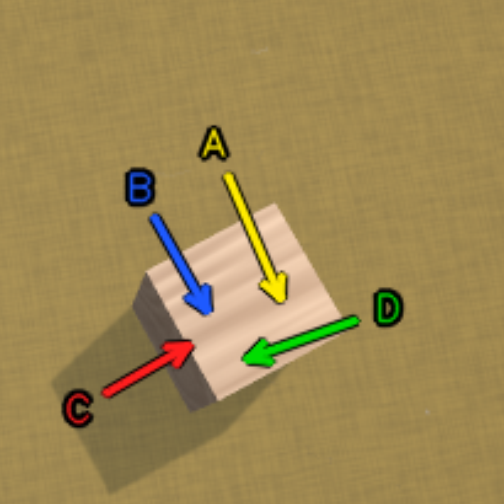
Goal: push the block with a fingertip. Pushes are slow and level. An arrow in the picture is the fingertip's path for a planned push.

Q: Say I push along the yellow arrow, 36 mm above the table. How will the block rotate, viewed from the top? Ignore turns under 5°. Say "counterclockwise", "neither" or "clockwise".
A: clockwise
